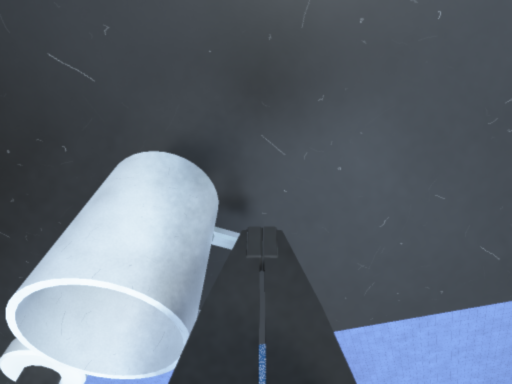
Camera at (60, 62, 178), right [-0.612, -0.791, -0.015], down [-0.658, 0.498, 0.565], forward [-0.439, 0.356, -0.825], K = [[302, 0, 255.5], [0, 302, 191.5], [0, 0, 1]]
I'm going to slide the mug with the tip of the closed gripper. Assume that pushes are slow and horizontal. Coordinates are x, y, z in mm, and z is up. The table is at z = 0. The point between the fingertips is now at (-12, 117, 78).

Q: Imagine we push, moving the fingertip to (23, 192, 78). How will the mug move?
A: It slides, and turns counterclockwise by about 40° (seen from above).

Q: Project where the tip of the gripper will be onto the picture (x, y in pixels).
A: (92, 259)
